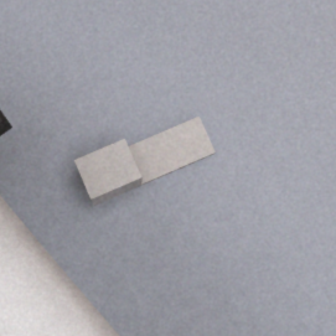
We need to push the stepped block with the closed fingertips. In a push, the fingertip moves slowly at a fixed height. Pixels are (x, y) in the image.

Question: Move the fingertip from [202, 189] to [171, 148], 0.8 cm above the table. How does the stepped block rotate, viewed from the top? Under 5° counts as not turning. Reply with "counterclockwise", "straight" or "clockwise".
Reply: counterclockwise
